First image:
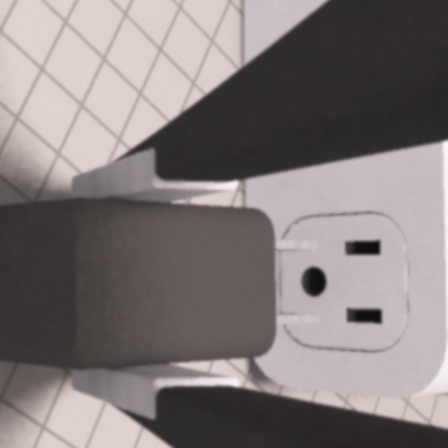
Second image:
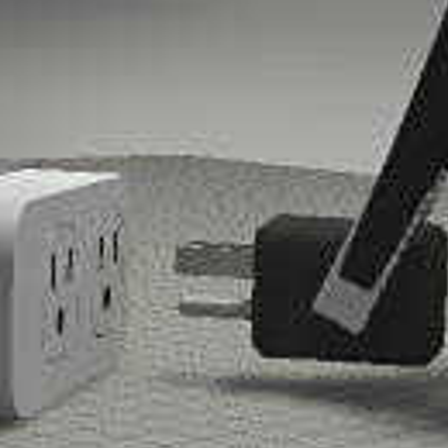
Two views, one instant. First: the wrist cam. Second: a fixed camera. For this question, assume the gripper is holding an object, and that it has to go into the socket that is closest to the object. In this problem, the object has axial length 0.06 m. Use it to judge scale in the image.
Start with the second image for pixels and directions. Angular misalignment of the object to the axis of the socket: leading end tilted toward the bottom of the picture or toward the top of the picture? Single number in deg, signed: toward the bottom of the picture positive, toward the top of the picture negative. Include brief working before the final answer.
Leading end at (180, 279)
50 mm back along its center line: (399, 293)
If it were straight, that would be at (398, 293)
The difference has a component of 0.3 px toward the top of the picture
At about 4.44 px/mm, that's 0.3 / 4.44 = 0.1 mm
Its rear end leans asin(0.1 / 50) = 0° that way
Answer: 0
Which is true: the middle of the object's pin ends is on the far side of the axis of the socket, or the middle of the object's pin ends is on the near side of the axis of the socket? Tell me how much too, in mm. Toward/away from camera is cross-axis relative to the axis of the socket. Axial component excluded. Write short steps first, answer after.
The second image: leading end at (180, 279), socket at (107, 272)
The first image: leading end at (280, 281), socket at (339, 281)
Let g be the gap along the axis, d the offset away from the second image's camera, and s the offset downward in the second image
s ≈ 0.5 mm
In the second image it looks 16.4 mm out along the axis: 0.97 g + 0.25 d = 16.4
In the first image it looks 0.1 mm across the axis (down is positive): 0.99 d - 0.12 s = 0.1
Solving: g = 16.9 mm, d = 0.2 mm
Answer: 0.2 mm to the far side
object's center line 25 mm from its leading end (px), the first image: (185, 282)
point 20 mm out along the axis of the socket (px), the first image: (272, 281)
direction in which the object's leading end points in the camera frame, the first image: [0.81, 0.03, 0.59]
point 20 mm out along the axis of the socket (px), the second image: (194, 278)
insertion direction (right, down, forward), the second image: [-0.99, -0.07, 0.08]
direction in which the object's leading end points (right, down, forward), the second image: [-1.00, -0.06, 0.08]
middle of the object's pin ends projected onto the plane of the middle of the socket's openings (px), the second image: (107, 274)
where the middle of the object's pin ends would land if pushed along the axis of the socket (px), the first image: (337, 282)
